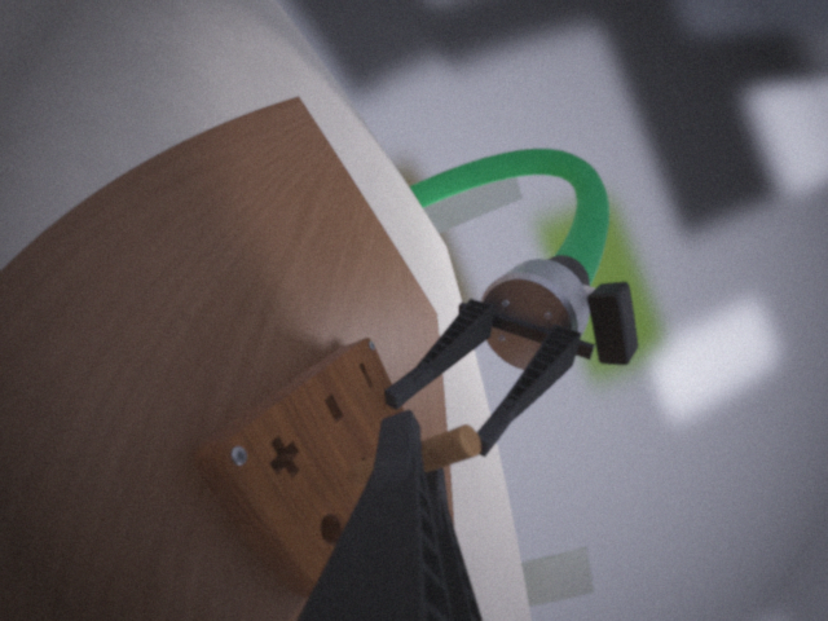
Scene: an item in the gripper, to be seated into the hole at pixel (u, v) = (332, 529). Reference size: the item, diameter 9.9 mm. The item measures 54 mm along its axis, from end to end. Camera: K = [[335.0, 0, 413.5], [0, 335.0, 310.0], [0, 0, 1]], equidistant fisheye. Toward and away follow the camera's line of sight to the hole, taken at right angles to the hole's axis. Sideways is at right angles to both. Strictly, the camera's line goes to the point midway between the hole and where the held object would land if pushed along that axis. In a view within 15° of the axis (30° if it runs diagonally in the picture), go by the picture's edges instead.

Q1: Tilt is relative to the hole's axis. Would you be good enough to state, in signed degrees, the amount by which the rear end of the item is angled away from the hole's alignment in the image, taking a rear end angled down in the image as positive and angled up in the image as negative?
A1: -3°

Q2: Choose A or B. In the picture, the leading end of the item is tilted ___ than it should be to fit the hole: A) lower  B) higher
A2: A

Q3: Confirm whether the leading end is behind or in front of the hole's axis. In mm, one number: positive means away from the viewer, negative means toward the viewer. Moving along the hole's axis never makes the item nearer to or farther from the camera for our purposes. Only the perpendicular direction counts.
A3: 4.6

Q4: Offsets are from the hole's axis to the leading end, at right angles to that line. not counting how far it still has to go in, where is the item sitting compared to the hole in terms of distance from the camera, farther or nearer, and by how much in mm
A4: farther, 4.6 mm

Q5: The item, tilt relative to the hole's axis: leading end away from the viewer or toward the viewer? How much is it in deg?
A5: away, 17°

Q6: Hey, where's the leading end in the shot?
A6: [353, 476]

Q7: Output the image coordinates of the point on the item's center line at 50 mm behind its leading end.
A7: [459, 444]

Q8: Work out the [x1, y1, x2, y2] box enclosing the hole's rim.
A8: [321, 513, 342, 544]

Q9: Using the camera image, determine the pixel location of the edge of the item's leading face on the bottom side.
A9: [354, 484]

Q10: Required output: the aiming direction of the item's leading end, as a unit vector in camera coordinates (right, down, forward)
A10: [-0.72, 0.49, 0.50]

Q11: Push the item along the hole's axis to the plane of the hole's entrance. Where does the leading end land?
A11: [333, 479]

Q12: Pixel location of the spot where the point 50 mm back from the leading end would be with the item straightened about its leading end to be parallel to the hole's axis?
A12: [482, 451]

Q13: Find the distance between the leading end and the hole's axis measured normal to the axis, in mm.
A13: 20.2 mm
